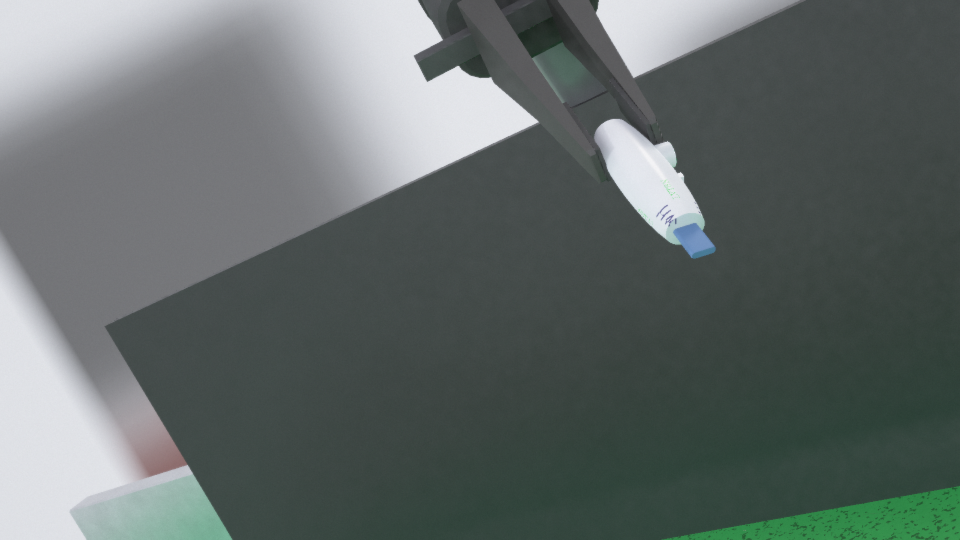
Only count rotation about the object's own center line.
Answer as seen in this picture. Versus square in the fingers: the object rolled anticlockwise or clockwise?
Clockwise

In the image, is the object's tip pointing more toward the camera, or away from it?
Toward

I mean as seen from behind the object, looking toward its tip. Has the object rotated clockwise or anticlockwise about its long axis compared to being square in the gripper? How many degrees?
Anticlockwise, 14°
